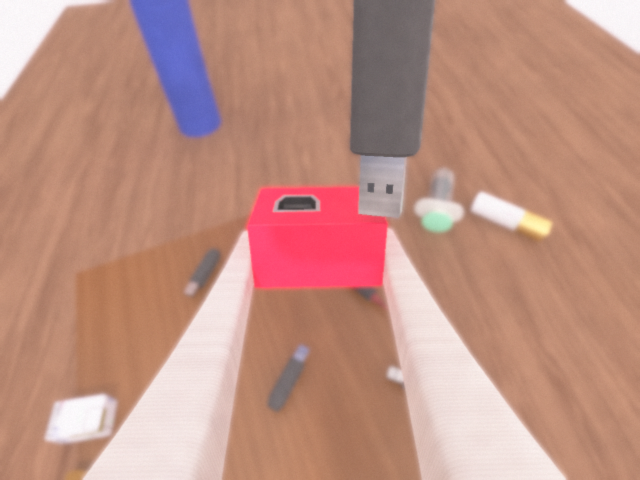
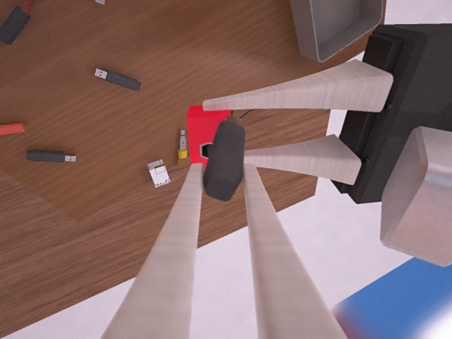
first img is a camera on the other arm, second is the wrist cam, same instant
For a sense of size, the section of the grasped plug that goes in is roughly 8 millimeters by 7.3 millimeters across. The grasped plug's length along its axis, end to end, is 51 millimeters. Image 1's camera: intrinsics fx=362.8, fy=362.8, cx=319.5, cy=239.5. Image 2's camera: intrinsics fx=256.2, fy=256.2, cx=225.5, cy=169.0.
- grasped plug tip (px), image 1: x=381, y=211
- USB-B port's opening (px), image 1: x=297, y=203
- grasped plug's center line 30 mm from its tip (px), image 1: x=392, y=43
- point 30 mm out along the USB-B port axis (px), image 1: x=291, y=60
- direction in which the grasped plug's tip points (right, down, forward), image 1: [0.01, 0.92, 0.39]
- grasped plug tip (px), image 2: x=231, y=123
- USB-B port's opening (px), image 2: x=209, y=151
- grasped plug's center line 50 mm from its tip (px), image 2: x=220, y=187
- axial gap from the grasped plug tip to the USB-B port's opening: 2.8 mm
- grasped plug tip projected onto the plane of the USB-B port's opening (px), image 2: x=231, y=120
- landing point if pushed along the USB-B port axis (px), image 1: x=380, y=223

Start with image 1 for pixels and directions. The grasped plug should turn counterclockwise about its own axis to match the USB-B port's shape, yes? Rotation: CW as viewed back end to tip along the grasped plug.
yes

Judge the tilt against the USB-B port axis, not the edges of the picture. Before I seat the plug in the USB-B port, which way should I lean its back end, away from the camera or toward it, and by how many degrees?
Toward the camera, by 6 degrees.

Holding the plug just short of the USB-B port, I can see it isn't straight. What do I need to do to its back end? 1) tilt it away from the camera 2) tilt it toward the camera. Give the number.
2

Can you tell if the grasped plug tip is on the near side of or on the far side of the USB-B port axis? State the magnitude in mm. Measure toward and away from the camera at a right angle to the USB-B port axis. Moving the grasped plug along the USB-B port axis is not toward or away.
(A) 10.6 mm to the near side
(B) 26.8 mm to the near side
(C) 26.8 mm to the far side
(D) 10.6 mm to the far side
A

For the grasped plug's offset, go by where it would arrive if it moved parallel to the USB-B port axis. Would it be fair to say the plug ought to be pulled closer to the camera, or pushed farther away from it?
pushed

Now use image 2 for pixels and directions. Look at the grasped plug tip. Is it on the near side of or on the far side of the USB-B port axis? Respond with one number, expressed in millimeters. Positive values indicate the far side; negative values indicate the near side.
-17.9

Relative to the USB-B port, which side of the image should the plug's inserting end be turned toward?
Left

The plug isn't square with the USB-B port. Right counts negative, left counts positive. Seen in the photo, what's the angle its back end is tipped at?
6°
